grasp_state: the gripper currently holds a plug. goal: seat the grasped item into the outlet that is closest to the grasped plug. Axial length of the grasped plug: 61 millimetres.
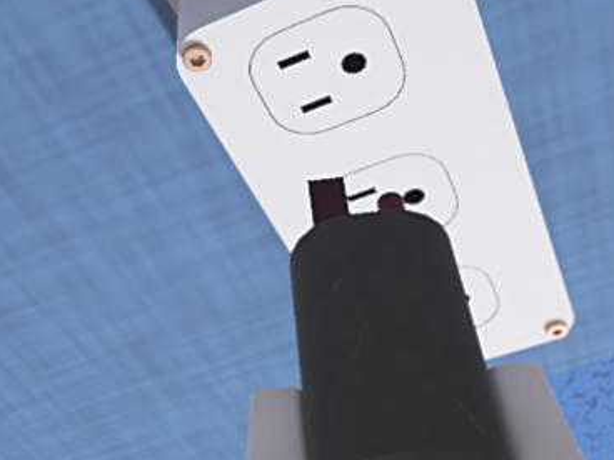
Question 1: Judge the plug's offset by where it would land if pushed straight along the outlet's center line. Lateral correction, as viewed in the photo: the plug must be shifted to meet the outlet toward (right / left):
Left
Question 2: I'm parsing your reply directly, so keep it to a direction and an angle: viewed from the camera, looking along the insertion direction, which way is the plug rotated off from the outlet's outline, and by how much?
clockwise 18°
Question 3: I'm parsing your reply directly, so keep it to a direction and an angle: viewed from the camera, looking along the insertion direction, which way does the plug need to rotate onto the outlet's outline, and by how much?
counterclockwise 18°
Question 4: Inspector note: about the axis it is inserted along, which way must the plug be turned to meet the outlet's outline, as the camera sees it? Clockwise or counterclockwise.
counterclockwise
